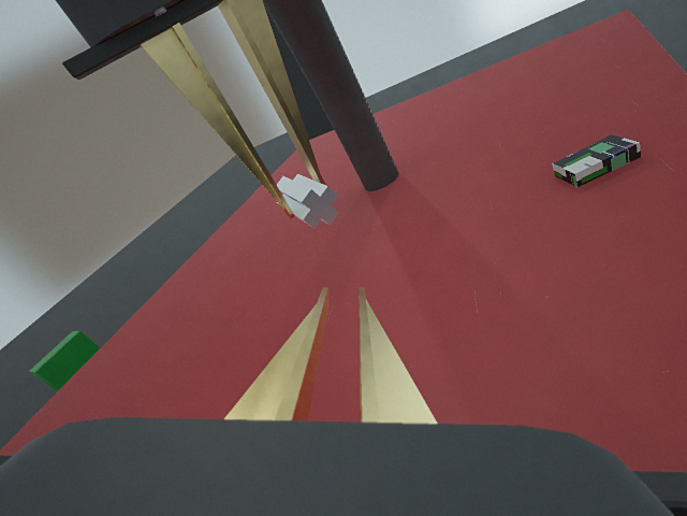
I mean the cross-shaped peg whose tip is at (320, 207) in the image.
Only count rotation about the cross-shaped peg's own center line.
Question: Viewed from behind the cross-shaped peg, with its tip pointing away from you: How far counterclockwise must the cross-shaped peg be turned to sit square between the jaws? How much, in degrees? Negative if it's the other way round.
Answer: 20
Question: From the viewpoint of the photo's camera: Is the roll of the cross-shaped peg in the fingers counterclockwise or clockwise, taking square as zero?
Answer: Counterclockwise
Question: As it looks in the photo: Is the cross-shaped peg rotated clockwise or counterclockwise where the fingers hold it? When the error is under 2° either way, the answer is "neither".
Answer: Counterclockwise
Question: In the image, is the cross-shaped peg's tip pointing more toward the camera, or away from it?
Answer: Toward
